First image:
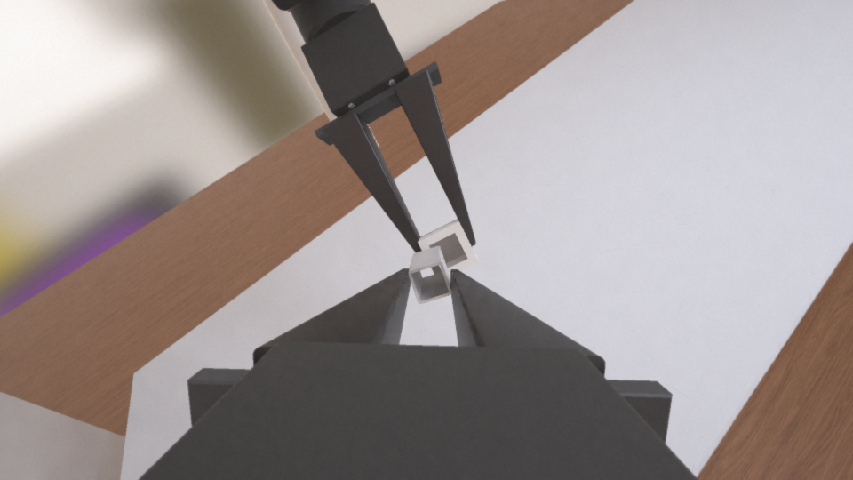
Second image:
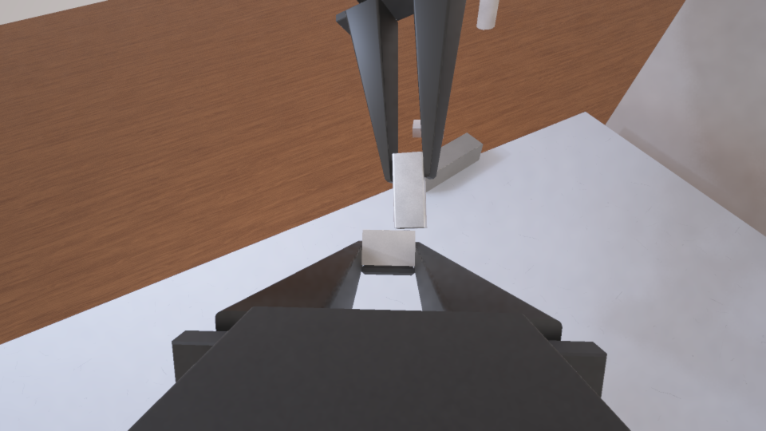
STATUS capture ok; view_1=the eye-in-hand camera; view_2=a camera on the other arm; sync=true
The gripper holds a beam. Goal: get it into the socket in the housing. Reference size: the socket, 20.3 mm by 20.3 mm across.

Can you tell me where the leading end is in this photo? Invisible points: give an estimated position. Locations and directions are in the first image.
(430,263)

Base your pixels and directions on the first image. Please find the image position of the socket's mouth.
(448,252)

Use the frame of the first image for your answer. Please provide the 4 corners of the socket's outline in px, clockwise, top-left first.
(428,245), (455,232), (468,258), (441,271)

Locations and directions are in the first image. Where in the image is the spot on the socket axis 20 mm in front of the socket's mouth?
(448,257)

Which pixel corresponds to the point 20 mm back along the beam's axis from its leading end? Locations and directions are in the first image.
(430,270)

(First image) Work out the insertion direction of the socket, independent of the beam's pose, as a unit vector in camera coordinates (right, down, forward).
[0.07, -0.15, 0.99]

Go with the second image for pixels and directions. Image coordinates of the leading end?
(411,228)

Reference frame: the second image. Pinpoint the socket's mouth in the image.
(388,230)

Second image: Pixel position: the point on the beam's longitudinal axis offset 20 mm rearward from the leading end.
(410,197)

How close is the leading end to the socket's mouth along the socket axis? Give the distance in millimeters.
1.7 mm

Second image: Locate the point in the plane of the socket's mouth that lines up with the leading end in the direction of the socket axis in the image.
(411,230)

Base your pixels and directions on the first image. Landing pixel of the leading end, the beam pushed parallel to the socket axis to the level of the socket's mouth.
(430,262)

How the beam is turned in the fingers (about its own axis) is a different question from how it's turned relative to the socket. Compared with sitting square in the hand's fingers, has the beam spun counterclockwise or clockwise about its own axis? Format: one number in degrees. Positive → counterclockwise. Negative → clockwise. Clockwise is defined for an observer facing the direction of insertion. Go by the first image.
19

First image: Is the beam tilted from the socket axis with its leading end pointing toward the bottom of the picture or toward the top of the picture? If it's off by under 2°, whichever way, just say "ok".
ok

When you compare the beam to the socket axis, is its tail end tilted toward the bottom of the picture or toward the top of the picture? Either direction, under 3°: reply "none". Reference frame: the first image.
none

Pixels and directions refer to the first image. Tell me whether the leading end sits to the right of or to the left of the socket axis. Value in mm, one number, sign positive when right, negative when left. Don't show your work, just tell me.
-12.4

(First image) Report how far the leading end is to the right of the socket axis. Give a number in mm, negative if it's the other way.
-12.4

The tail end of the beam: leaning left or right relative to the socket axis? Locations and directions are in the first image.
right

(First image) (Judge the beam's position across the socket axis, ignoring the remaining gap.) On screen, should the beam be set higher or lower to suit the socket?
higher

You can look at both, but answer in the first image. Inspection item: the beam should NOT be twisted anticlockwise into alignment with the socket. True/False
False

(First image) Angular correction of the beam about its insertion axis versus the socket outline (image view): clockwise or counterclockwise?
counterclockwise

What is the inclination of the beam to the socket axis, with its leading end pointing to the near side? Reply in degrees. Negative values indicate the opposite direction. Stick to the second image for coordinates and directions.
2

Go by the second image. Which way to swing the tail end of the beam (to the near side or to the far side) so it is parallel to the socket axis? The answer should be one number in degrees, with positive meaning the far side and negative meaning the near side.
-2

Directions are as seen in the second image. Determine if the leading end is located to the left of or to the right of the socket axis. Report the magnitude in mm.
right, 14.4 mm

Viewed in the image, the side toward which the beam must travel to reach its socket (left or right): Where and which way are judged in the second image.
Left
